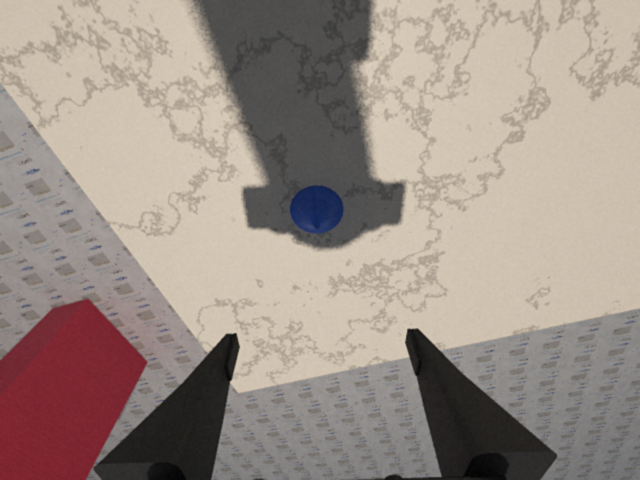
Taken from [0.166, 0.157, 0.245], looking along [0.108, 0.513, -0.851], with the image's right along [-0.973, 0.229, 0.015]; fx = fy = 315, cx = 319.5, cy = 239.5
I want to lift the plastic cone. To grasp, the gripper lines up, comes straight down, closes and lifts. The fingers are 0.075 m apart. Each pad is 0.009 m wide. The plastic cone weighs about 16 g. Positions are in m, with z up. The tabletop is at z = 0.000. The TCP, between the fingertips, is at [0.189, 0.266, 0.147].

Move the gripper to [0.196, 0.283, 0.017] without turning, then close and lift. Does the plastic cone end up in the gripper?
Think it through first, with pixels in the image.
Open fingertips: [270, 230] and [360, 228]
Their height above the table: 0.017 m
Way in: clear.
The fingers overlap it by 0.008 m from their tips.
They meet a corner or a slope.
That's too steep for friction to hold.
Answer: No
